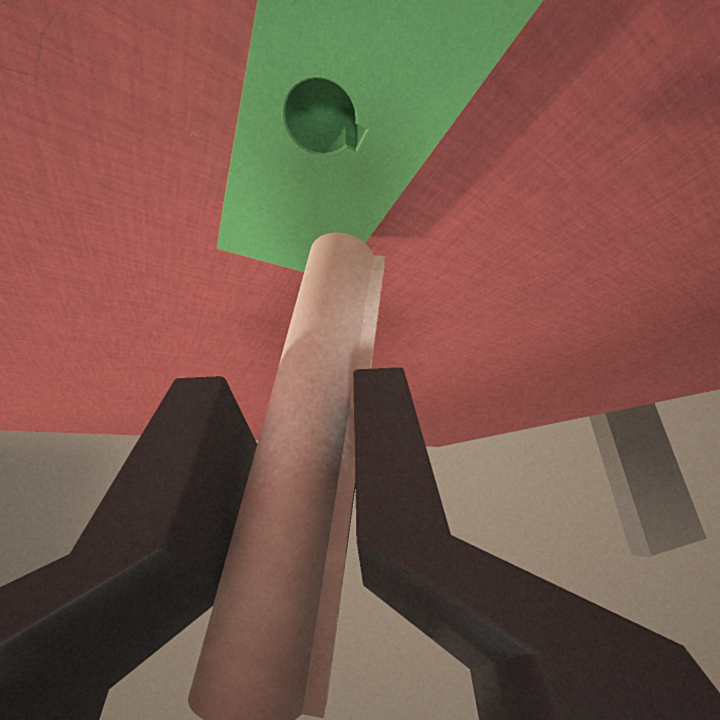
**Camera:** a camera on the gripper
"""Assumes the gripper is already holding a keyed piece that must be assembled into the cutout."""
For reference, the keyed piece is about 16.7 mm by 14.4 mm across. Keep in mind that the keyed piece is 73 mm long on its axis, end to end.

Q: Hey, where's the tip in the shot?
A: (342, 258)
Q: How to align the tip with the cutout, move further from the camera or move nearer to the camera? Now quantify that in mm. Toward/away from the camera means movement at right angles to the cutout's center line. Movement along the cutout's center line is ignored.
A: 10.0 mm nearer
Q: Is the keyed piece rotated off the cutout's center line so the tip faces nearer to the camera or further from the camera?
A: further
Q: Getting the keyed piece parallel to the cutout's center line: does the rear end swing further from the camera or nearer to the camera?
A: further
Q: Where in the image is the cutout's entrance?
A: (320, 120)
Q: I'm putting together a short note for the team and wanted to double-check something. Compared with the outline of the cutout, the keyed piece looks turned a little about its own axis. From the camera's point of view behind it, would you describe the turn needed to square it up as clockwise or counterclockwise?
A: Clockwise
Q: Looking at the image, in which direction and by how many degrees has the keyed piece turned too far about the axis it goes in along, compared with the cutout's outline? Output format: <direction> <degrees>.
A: counterclockwise 29
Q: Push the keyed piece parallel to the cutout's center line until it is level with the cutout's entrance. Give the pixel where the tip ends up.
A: (339, 162)
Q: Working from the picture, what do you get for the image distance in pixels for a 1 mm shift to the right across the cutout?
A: 4.4
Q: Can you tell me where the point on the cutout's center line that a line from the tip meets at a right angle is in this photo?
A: (320, 224)
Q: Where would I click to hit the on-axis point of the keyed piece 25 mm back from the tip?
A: (321, 356)
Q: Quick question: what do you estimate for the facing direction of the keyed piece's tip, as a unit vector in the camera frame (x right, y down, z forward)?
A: [0.13, -0.88, 0.45]
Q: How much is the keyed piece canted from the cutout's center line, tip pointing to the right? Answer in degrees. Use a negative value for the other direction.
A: +10
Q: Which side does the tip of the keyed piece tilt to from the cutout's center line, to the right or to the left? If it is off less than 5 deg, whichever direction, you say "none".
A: right
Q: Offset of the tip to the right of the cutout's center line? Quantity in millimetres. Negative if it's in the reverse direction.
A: +4.4
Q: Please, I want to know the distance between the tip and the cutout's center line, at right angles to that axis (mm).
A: 10.9
